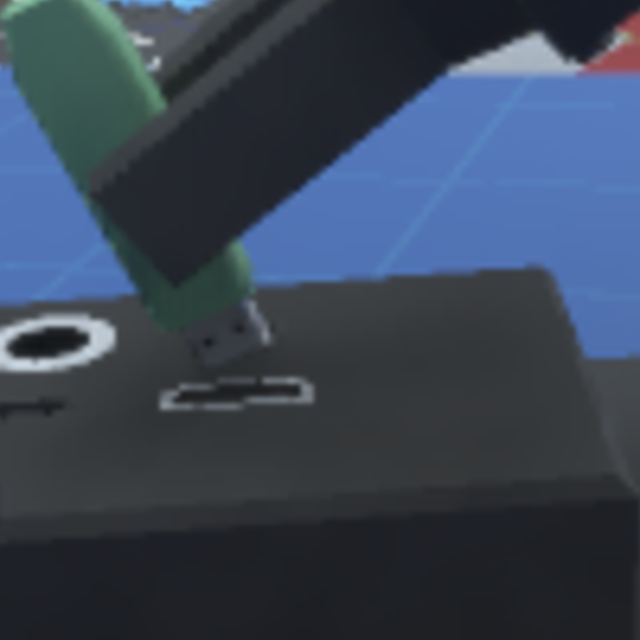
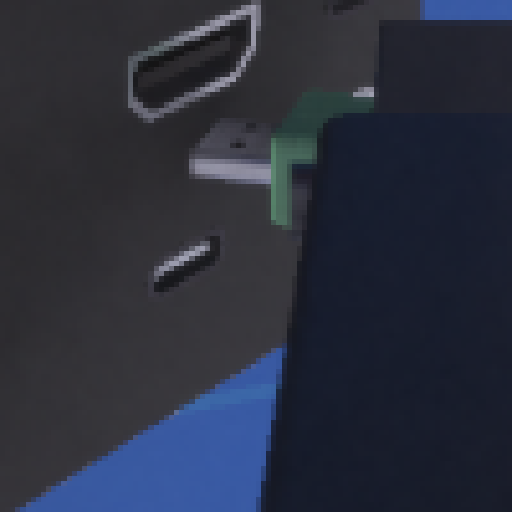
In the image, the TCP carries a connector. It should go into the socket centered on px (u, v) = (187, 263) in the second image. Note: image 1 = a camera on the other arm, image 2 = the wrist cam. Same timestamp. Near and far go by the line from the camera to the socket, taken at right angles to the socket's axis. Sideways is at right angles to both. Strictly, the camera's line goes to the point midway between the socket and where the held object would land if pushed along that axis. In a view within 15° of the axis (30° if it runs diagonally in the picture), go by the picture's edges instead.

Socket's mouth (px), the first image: (241, 329)
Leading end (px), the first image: (238, 354)
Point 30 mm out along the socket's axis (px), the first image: (215, 68)
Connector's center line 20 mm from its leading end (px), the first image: (150, 197)
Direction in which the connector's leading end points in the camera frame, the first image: [0.43, 0.77, 0.47]
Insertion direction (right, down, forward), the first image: [0.06, 0.89, 0.46]
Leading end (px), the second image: (205, 146)
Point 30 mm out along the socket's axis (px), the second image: (491, 390)
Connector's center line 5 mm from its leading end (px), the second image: (265, 153)
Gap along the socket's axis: 1.6 mm
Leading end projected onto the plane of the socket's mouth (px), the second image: (190, 140)
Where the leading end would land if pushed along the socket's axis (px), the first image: (239, 368)

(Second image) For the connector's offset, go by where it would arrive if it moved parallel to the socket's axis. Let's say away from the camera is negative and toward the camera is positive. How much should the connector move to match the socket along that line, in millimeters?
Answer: -6.2 mm

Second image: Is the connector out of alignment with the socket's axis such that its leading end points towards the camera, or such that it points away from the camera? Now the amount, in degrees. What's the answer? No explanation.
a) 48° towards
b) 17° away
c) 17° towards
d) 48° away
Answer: c

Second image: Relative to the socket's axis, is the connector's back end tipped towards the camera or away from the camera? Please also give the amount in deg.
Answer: 17° away

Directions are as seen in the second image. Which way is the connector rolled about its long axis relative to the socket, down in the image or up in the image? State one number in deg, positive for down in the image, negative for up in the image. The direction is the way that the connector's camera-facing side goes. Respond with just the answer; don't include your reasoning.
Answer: -1

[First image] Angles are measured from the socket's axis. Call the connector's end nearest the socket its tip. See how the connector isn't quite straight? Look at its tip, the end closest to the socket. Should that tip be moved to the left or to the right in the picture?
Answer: Left
